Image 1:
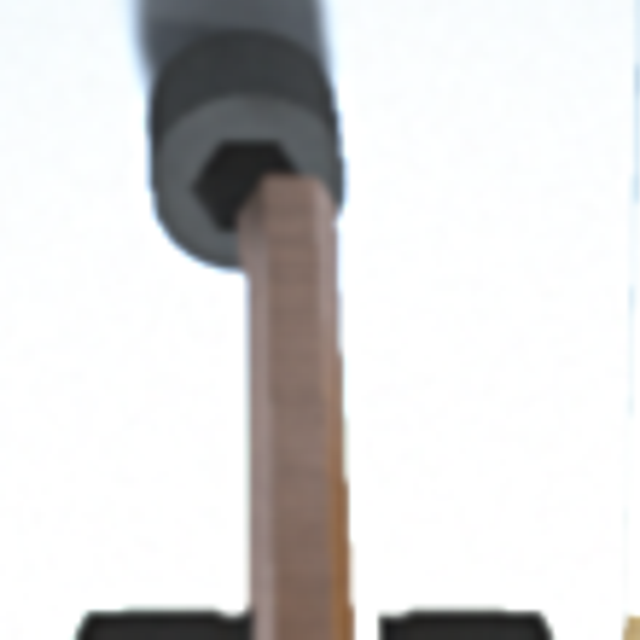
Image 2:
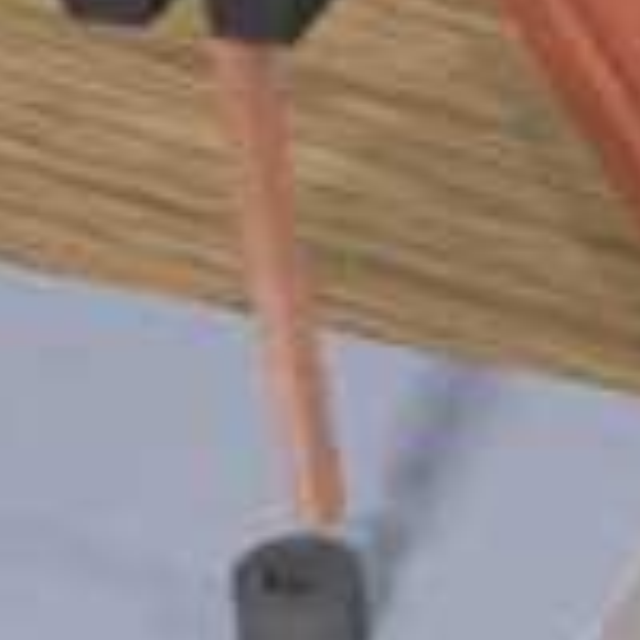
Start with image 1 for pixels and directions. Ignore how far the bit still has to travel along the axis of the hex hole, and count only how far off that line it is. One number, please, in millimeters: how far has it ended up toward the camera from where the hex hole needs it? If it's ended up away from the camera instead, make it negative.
+1 mm
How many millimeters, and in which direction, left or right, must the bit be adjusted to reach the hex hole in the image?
2 mm, left
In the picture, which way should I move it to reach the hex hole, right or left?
left
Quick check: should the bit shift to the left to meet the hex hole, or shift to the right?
It should shift to the left.
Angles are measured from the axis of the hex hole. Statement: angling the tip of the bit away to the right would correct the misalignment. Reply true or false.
false
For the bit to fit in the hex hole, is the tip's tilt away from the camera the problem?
No
